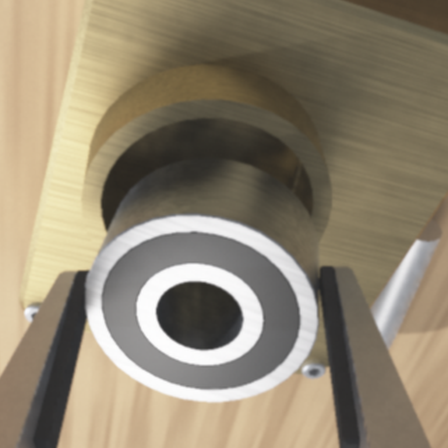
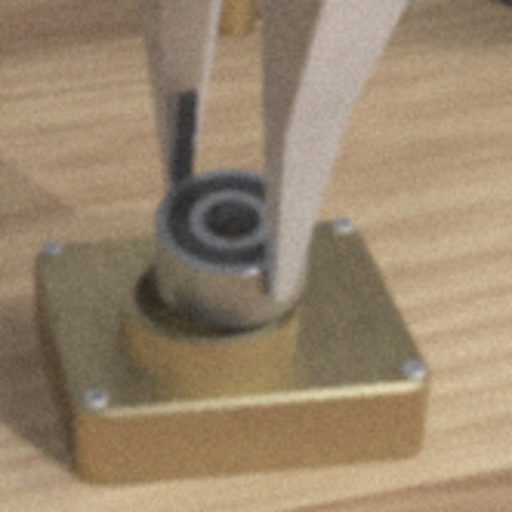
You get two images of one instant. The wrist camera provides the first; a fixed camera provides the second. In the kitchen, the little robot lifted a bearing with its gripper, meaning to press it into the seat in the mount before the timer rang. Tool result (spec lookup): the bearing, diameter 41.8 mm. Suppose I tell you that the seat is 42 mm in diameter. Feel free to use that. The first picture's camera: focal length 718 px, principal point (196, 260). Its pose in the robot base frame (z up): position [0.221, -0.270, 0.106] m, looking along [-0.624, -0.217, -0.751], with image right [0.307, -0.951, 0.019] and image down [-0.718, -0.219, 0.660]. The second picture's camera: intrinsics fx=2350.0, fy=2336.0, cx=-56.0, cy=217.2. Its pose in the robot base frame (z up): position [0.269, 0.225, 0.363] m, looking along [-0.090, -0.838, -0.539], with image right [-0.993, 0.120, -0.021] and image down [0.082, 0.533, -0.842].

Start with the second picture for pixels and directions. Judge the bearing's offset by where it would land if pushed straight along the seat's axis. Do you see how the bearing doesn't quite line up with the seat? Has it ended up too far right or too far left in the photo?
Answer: It's ended up too far right.

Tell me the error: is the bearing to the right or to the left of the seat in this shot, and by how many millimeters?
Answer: To the right, 5.4 millimeters

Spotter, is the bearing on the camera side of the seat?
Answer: No

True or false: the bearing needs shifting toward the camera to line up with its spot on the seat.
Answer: True

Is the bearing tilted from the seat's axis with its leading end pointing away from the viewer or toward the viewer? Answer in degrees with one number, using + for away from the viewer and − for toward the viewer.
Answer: 12

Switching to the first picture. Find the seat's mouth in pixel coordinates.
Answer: (207, 211)

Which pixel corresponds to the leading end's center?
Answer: (213, 252)

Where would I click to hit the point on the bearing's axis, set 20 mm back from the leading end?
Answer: (199, 313)

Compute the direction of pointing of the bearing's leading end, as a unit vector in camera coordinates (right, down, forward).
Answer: [0.14, -0.55, 0.82]

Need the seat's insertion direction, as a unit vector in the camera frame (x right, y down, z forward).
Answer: [-0.02, -0.66, 0.75]

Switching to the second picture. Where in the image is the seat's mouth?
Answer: (209, 294)

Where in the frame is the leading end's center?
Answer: (230, 273)

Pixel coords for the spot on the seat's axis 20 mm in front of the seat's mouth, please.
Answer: (212, 234)

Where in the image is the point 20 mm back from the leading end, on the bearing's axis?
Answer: (231, 221)

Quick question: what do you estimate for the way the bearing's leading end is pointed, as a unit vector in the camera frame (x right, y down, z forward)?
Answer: [0.07, 0.72, 0.69]

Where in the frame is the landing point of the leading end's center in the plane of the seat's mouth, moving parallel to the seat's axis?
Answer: (229, 286)

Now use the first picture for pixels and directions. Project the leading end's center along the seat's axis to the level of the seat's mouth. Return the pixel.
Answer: (212, 238)
